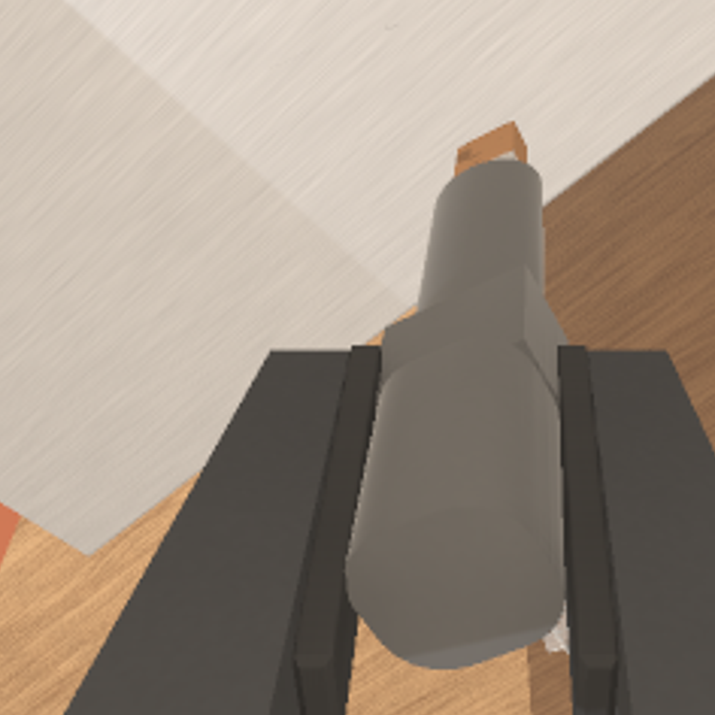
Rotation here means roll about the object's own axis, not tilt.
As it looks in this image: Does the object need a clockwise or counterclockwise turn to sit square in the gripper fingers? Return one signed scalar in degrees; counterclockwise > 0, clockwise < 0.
-27.3
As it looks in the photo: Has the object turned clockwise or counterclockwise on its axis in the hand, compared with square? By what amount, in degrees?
27.3° counterclockwise
